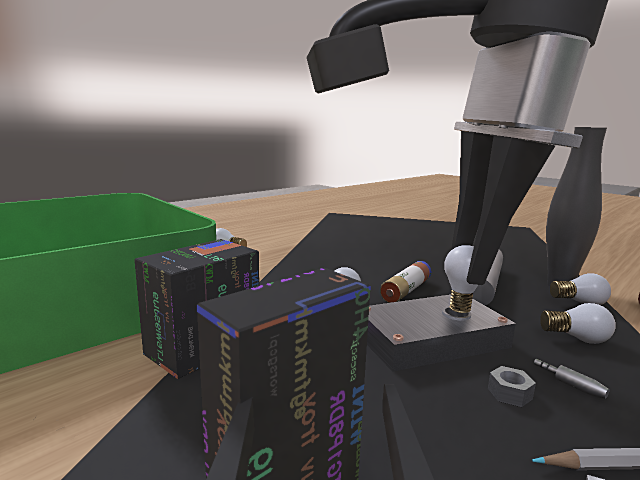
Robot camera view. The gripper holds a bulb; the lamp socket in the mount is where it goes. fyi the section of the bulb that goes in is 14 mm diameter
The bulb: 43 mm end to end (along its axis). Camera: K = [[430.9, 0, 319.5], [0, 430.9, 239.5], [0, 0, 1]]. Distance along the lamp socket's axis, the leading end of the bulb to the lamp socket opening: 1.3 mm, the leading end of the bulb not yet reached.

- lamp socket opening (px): (456, 311)
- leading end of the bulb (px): (460, 308)
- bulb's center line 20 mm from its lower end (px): (463, 280)
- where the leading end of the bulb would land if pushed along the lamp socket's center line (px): (459, 310)

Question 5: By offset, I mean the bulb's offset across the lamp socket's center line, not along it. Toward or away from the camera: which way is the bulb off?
Away from the camera

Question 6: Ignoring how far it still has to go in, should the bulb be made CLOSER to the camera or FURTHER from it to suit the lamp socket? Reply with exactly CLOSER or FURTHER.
CLOSER

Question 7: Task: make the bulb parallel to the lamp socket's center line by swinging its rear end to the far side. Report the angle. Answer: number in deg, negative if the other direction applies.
2
